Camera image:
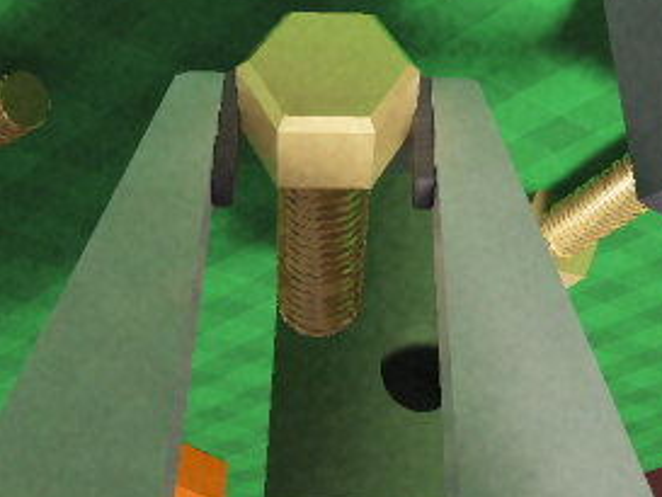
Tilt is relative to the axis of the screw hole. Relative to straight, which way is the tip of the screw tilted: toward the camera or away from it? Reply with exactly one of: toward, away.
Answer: toward
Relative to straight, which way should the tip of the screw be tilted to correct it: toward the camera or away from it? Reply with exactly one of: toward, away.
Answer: away
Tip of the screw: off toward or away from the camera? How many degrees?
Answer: Toward, 11°
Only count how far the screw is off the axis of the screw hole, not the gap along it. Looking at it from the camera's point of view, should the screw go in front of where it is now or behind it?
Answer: behind
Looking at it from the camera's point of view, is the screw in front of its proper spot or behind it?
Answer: front
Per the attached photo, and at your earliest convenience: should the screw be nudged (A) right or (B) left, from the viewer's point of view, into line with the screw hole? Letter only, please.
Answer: A
